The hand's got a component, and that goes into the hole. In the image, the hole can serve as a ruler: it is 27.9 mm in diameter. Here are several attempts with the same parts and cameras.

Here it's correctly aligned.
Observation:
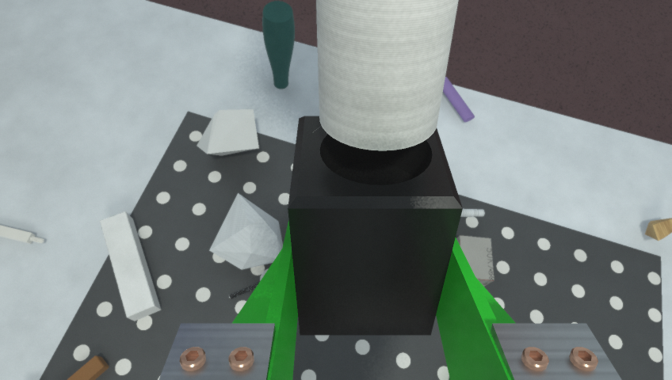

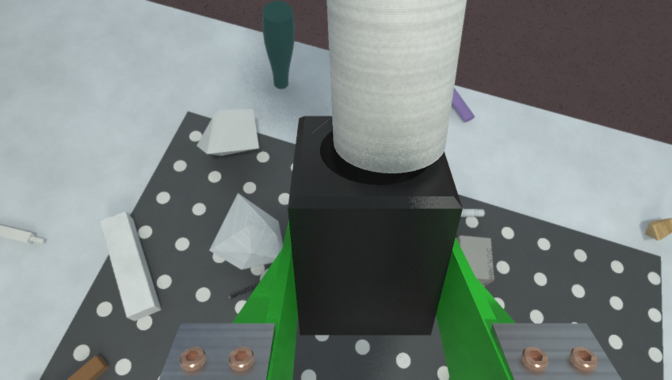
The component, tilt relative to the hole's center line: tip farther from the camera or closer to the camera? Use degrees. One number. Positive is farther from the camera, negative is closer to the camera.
-1
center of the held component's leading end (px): [388, 139]
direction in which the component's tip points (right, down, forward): [0.04, 0.77, 0.63]

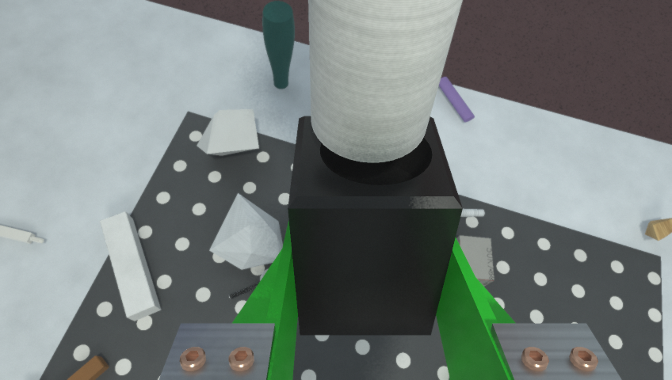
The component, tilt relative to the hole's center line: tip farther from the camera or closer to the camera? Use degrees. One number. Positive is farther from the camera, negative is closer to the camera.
+13
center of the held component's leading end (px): [368, 118]
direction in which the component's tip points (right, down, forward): [-0.03, 0.59, 0.81]

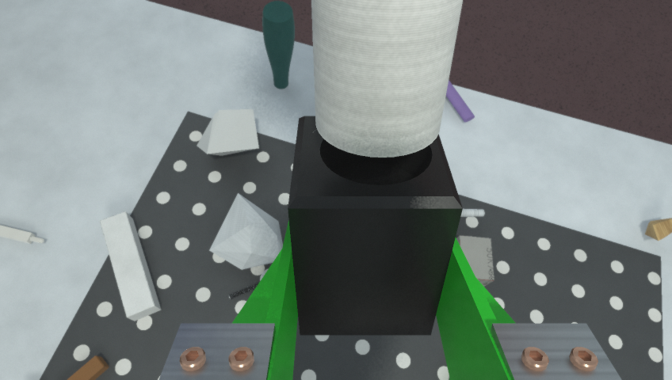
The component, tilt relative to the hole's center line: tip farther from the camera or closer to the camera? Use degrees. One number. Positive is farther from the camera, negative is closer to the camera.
0
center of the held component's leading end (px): [377, 121]
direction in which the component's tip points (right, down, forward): [0.00, 0.76, 0.65]

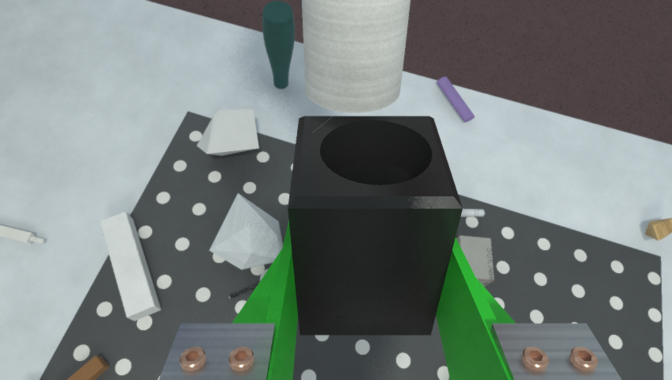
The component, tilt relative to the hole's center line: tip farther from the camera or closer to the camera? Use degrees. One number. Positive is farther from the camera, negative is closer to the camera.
0
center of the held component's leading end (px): [352, 88]
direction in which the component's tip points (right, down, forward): [-0.01, 0.76, 0.65]

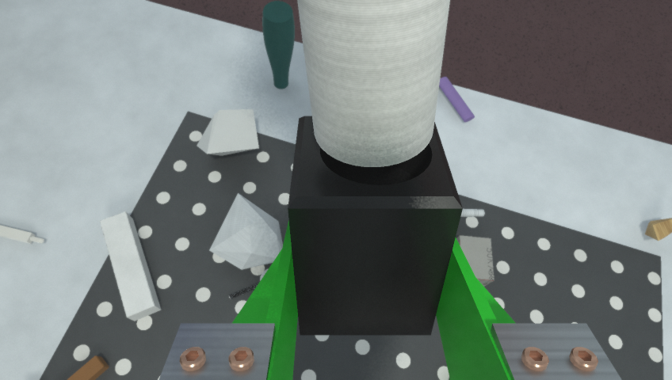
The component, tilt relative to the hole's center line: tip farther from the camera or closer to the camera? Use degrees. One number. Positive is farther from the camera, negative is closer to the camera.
+7
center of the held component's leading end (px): [373, 125]
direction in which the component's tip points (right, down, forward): [0.06, 0.68, 0.73]

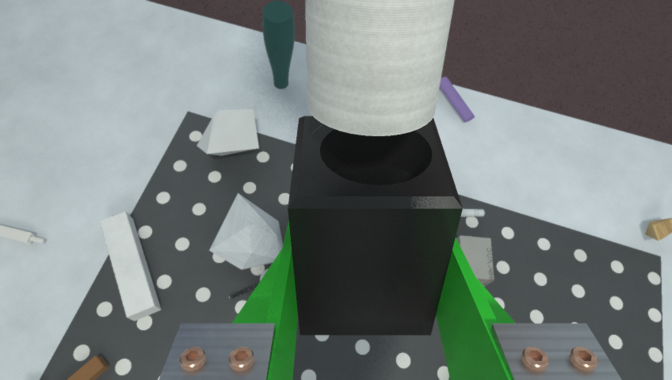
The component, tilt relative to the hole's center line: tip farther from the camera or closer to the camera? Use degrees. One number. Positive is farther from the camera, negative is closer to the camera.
-3
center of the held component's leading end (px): [370, 104]
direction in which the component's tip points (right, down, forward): [-0.02, 0.80, 0.60]

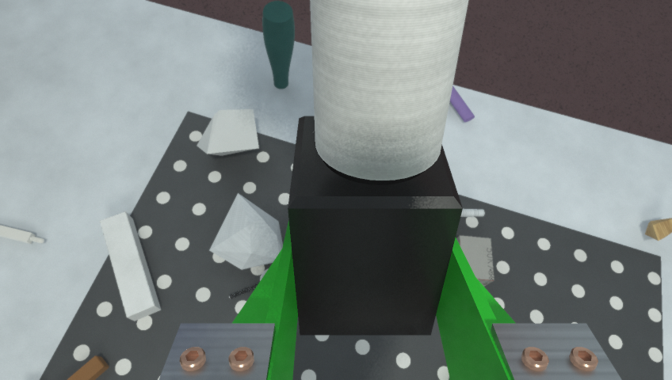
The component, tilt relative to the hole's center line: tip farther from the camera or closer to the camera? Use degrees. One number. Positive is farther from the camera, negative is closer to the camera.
0
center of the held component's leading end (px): [377, 141]
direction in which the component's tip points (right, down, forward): [0.00, 0.76, 0.65]
